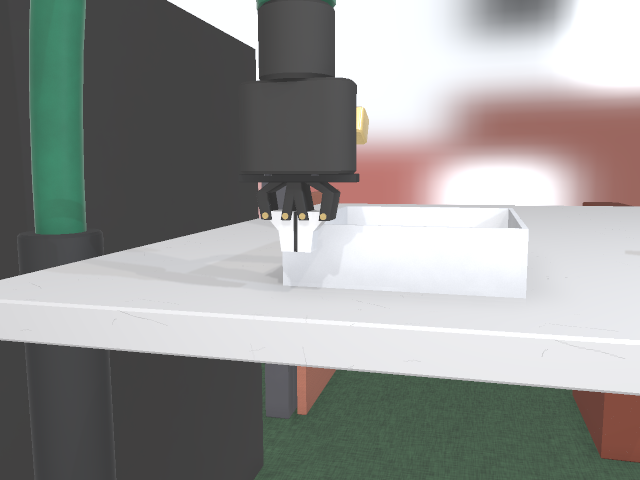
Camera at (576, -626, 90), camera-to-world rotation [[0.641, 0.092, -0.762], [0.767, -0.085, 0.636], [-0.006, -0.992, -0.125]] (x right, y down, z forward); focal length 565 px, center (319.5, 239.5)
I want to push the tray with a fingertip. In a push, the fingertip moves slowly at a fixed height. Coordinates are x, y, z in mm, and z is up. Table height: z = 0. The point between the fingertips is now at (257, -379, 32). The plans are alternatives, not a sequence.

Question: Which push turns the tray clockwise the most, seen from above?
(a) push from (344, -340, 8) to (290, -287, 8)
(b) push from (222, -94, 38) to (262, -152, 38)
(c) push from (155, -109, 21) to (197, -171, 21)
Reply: (b)

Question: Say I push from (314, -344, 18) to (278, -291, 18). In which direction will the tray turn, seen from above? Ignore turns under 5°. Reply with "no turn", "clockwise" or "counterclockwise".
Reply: no turn
